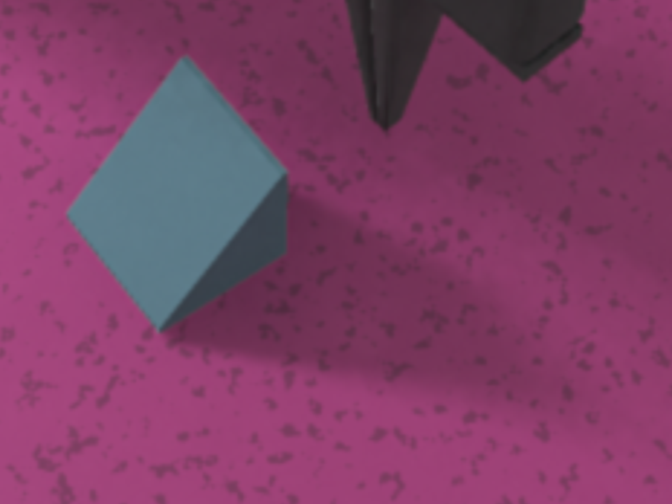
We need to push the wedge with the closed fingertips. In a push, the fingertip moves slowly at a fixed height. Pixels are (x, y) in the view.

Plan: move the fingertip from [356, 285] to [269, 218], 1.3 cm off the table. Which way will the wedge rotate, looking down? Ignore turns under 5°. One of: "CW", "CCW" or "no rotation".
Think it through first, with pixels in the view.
In the view, it goes mostly left.
The center of mass is at [192, 196]. Projected to the push's height, it's at [193, 200].
The push's line passes above the center of mass.
Pushing left, above the center of mass, turns it counterclockwise.
Answer: CCW
